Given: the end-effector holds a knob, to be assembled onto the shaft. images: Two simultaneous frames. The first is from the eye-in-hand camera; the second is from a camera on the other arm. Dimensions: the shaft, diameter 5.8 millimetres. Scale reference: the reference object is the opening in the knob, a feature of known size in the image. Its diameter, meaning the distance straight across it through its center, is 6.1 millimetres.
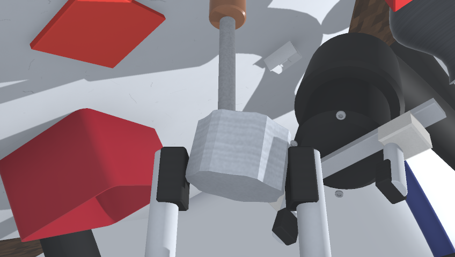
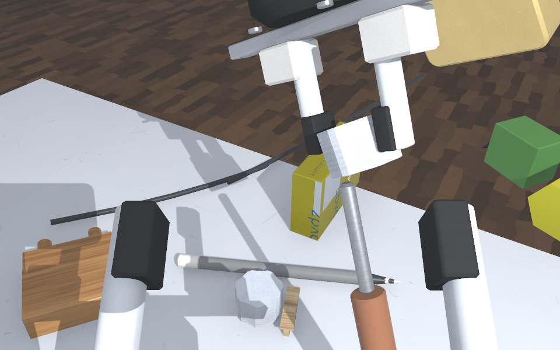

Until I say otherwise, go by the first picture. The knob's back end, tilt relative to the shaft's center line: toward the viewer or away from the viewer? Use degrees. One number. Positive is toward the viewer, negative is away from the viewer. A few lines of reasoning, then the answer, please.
If it were straight, the knob would be seen about 65° from end-on
It's seen about 66° from end-on
Its back end leans 66 - 65 = 1° away from the viewer, so its leading end points toward the viewer
=> -1
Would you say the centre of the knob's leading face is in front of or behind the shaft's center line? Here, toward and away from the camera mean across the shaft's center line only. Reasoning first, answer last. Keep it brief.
The first picture: leading end at [244, 131], shaft at [226, 127]
The second picture: leading end at [366, 166], shaft at [346, 182]
Let g be the gap along the axis, d the offset away from the first picture's camera, and s the offset to the right in the first picture
s ≈ 5.3 mm
In the first picture it looks 0.9 mm out along the axis: 0.91 g + 0.42 d - 0.01 s = 0.9
In the second picture it looks 8.5 mm across the axis (right is positive): -0.69 d + 0.73 s = 8.5
Solving: g = 4.1 mm, d = -6.7 mm
=> in front
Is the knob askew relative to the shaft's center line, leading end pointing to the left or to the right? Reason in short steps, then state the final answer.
Leading end at [244, 131]
10 mm back along its center line: [238, 163]
If it were straight, that would be at [244, 163]
The difference has a component of 6.3 px to the left
At about 3.57 px/mm, that's 6.3 / 3.57 = 1.8 mm
Its back end leans asin(1.8 / 10) = 10° that way, so its leading end points to the right
=> right
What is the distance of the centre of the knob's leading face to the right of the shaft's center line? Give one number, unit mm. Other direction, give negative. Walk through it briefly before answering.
Leading end at [244, 131], shaft at [226, 127]
Gap along the axis ≈ 4.2 mm
Pushed straight on, it lands at [243, 118]
Its miss has a component of 17.4 px to the right
Scale that way ≈ 3.27 px/mm
Offset = 17.4 / 3.27 = 5.3 mm
=> 5.3
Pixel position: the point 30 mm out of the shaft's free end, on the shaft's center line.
[225, 225]
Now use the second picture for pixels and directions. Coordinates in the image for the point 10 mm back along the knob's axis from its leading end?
[358, 141]
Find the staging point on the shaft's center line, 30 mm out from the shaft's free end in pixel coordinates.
[330, 102]
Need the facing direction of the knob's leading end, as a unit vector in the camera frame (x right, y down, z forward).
[0.32, 0.95, 0.04]
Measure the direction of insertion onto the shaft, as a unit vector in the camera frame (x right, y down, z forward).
[0.21, 0.96, 0.18]
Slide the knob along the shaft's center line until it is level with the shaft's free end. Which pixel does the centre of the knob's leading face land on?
[368, 177]
